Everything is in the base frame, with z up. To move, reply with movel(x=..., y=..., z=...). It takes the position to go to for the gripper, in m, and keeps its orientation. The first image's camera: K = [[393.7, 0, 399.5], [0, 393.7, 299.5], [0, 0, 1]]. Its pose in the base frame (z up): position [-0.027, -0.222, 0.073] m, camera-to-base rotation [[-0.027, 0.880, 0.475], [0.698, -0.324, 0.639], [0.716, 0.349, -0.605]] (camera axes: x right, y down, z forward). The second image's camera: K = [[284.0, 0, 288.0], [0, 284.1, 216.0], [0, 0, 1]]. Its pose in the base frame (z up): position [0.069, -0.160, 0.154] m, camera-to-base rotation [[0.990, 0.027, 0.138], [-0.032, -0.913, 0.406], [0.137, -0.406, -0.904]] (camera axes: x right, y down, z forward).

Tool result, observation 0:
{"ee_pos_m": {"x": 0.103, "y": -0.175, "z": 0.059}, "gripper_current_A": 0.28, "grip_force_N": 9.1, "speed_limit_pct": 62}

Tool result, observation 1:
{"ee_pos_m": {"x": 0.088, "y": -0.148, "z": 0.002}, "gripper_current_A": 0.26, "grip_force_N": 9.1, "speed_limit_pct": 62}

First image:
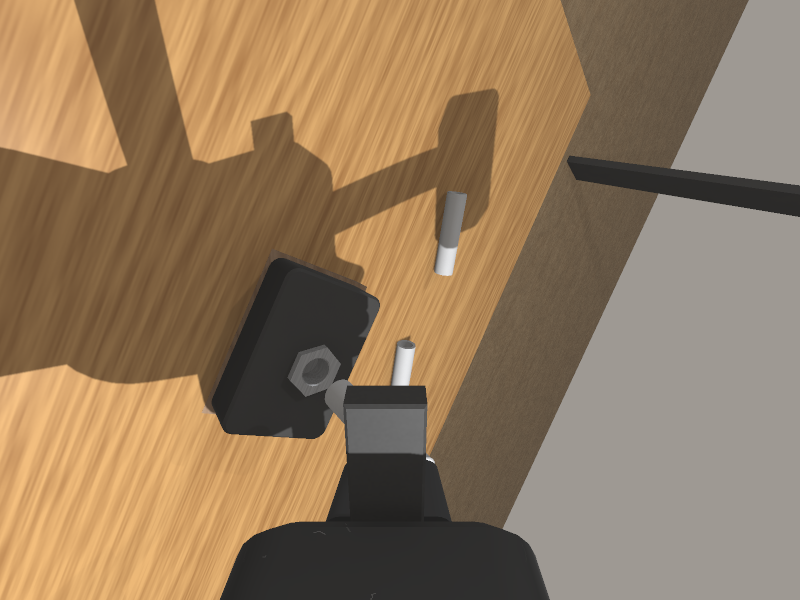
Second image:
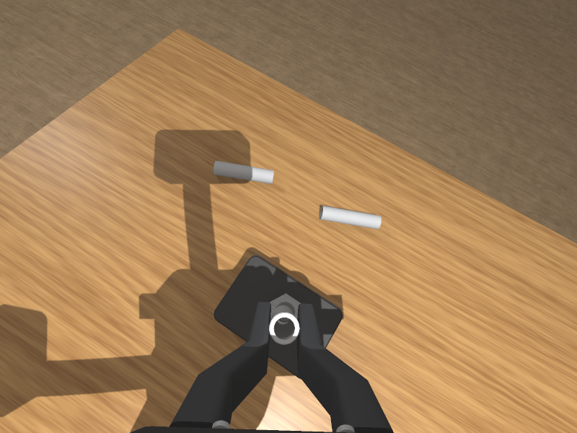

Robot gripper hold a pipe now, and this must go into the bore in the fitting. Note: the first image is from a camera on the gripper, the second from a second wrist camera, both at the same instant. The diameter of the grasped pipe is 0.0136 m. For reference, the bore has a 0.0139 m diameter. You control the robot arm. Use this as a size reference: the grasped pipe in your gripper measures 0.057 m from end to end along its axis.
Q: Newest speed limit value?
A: 62%
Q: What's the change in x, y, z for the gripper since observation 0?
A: {"x": -0.015, "y": 0.027, "z": -0.057}
